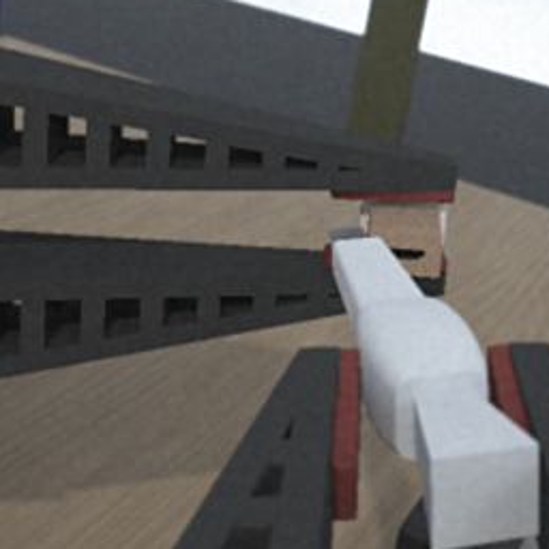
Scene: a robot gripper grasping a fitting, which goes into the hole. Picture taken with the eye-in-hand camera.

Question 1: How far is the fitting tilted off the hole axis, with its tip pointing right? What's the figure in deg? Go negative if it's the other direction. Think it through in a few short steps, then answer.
Tip at x=344, y=230
50 mm back along its center line: x=421, y=375
If it were straight, that would be at x=325, y=410
The difference has a component of 94.5 px right
At about 9.6 px/mm, that's 94.5 / 9.6 = 9.8 mm
Its tail end leans asin(9.8 / 50) = 11° that way, so its tip points left
Answer: -11

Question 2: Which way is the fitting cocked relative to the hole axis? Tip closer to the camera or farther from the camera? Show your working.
Tip at x=344, y=230
50 mm back along its center line: x=421, y=375
If it were straight, that would be at x=325, y=410
The difference has a component of 29.6 px closer to the camera
At about 8.7 px/mm, that's 29.6 / 8.7 = 3.4 mm
Its tail end leans asin(3.4 / 50) = 4° that way, so its tip points farther from the camera
Answer: farther

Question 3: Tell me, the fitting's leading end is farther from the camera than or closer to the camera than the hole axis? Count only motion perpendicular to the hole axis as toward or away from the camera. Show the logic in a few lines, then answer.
Tip at x=344, y=230, hole at x=404, y=254
Gap along the axis ≈ 1.7 mm
Pushed straight in, it lands at x=344, y=226
Its miss has a component of 27.1 px closer to the camera
Scale that way ≈ 6.01 px/mm
Offset = 27.1 / 6.01 = 4.5 mm
Answer: closer
